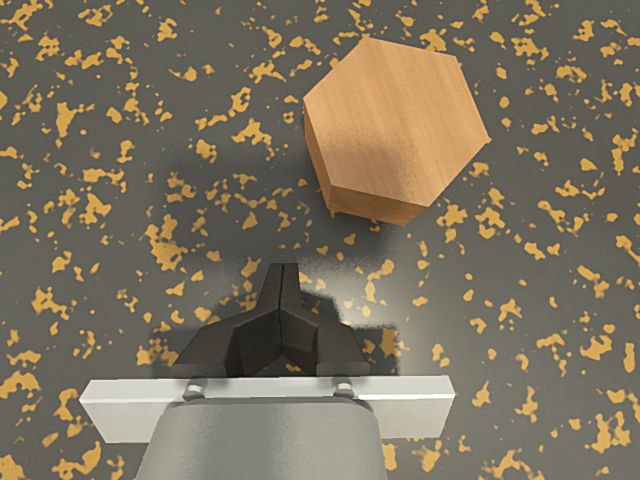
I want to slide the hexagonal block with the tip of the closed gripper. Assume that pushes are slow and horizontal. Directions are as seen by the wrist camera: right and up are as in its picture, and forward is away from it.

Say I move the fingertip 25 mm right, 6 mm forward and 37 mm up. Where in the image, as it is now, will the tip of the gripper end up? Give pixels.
[352, 189]

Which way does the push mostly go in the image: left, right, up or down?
up

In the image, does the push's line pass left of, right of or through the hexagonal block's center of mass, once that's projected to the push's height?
Through it

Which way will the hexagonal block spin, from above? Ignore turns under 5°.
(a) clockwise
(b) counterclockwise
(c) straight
c
